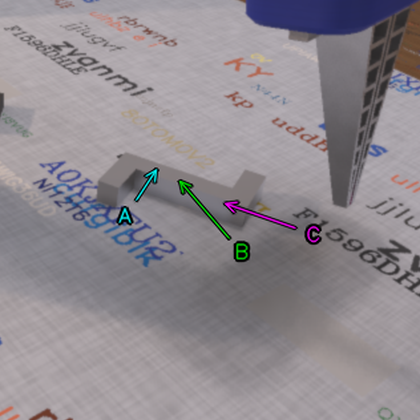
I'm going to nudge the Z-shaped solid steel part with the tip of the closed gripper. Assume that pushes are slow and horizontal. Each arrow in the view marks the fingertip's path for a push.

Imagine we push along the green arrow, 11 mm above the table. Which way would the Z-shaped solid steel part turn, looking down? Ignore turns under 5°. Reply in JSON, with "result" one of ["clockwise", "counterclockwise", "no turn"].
{"result": "counterclockwise"}
